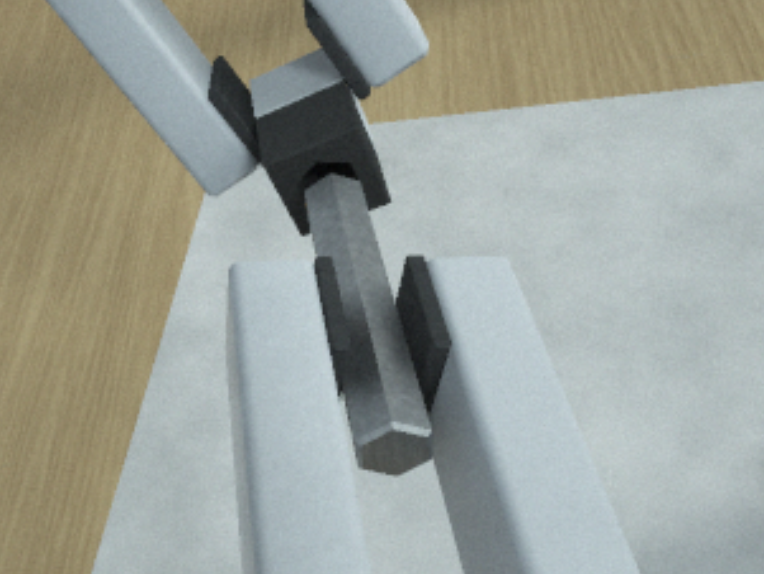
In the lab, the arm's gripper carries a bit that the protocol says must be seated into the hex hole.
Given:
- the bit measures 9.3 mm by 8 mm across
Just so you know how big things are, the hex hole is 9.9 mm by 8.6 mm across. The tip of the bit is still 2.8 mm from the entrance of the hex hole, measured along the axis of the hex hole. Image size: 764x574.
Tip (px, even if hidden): [333, 197]
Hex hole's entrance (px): [328, 185]
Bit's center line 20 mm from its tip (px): [354, 285]
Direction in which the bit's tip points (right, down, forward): [0.01, -0.66, 0.75]
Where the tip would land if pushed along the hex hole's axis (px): [330, 185]
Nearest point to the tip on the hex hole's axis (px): [331, 197]
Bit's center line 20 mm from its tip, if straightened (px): [355, 293]

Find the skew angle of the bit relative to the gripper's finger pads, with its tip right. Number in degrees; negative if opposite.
+1

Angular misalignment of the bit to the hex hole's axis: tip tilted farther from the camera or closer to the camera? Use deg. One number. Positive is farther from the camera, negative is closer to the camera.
+4

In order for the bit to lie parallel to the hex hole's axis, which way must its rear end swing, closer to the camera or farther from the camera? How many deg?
4° farther

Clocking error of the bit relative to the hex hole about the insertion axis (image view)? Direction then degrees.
CW 15 deg

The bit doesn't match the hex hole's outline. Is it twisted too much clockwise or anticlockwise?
clockwise
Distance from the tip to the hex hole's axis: 0.0002 m
